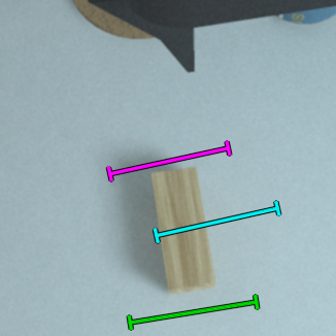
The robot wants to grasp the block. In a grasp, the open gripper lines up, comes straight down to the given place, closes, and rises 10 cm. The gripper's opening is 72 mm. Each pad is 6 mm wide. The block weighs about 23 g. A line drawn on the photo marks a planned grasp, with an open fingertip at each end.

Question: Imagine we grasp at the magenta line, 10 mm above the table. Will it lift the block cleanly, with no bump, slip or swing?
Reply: No
